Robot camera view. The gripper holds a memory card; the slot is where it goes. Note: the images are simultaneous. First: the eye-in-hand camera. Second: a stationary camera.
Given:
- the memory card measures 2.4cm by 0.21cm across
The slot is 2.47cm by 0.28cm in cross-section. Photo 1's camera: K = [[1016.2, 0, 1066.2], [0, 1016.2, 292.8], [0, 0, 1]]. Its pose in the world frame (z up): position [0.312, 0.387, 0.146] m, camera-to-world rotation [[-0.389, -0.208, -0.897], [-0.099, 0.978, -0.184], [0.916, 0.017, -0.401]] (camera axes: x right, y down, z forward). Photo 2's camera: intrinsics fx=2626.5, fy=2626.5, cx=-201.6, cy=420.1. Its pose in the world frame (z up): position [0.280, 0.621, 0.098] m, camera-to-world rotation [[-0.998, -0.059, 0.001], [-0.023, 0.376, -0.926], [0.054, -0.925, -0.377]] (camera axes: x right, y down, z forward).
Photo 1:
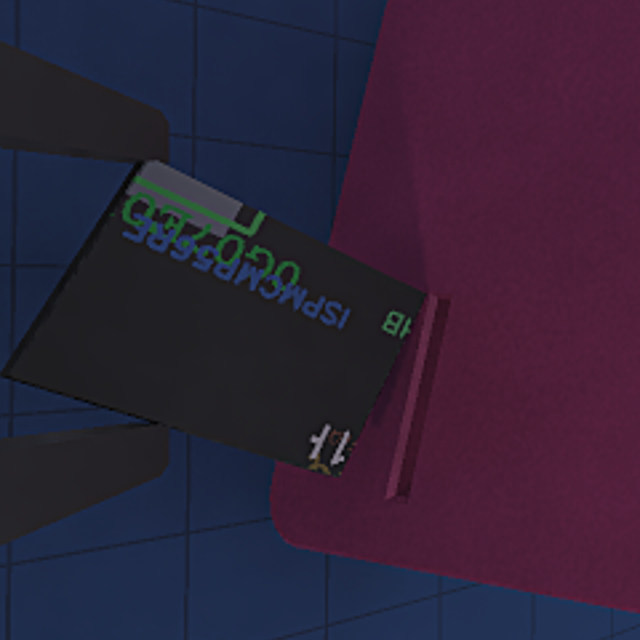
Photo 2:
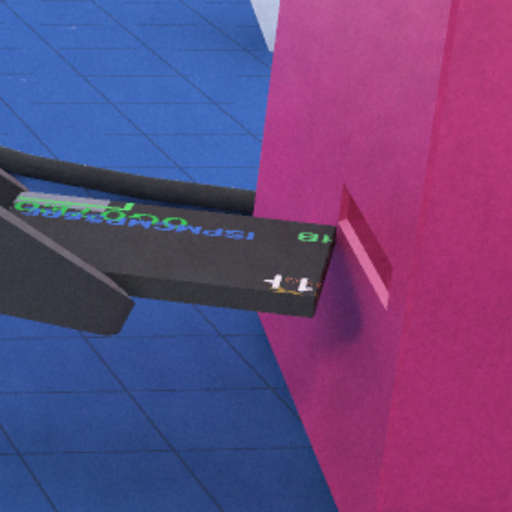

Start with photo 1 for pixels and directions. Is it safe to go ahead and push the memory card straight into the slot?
Not yet. Swing the memory card's tail end 14° down in the image, pivoting on its leading end. Shift the memory card 1.0 mm down in the image and 3.3 mm towards the camera. Then push it straight in.
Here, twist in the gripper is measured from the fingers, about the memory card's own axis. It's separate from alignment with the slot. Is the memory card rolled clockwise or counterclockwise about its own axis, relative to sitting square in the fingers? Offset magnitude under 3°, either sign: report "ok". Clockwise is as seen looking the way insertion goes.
ok
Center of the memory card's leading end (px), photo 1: [380, 382]
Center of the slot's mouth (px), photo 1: [419, 395]
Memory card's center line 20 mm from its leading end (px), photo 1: [207, 313]
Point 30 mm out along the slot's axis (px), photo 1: [124, 359]
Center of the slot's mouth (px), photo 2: [363, 243]
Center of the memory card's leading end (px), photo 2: [326, 270]
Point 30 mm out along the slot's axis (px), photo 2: [47, 224]
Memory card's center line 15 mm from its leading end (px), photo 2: [169, 252]
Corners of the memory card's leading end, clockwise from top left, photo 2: [337, 226], [335, 246], [314, 318], [316, 296]
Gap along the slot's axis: 3.0 mm
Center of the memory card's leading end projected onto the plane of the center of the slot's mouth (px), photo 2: [357, 272]
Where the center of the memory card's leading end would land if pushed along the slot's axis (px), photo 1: [404, 385]
